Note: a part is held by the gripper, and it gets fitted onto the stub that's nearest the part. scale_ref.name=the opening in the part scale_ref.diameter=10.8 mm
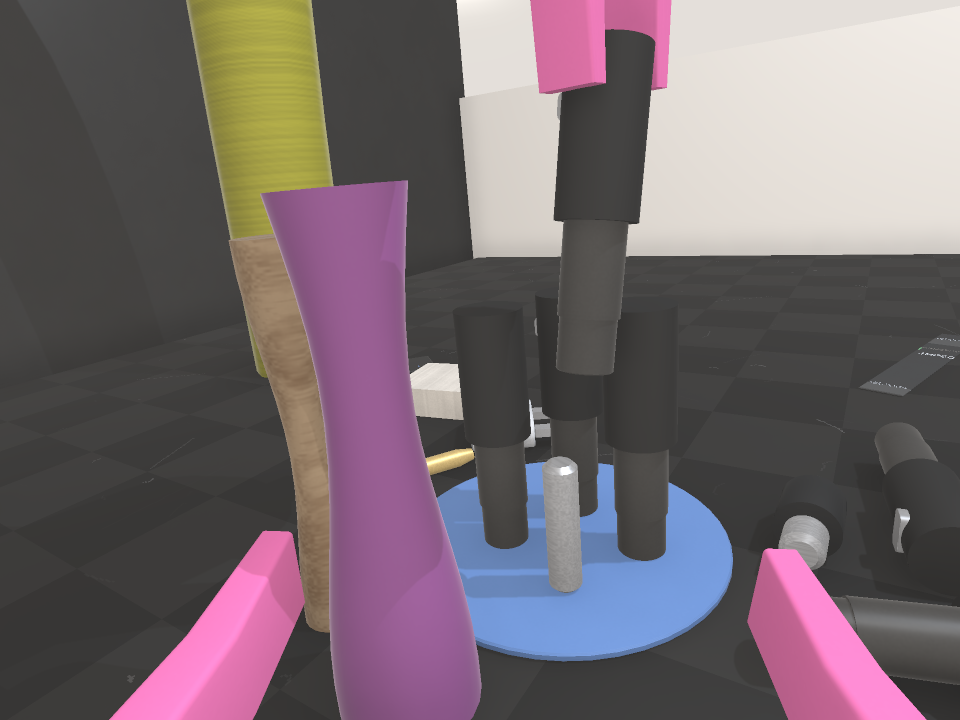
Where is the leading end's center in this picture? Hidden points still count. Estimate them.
(584, 369)

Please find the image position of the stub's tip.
(559, 462)

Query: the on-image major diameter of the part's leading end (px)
58

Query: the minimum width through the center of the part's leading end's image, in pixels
10

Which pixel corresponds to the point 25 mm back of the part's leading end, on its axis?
(591, 277)

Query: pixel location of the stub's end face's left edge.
(547, 462)

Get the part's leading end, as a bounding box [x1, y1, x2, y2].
[555, 364, 613, 375]

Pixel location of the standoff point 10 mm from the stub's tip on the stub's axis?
(557, 430)

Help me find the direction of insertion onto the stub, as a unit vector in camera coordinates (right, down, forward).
[0.09, 0.95, 0.29]

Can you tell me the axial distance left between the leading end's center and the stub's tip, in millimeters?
27

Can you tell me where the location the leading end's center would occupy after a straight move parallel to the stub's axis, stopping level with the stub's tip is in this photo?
(587, 460)

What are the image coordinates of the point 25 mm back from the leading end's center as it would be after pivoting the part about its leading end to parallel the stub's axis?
(580, 279)

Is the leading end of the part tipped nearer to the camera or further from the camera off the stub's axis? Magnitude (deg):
7 degrees nearer

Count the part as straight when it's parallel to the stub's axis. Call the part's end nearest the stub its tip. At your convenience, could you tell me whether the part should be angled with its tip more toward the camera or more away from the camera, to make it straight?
Away

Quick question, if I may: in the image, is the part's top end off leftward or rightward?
It is off 7° rightward.
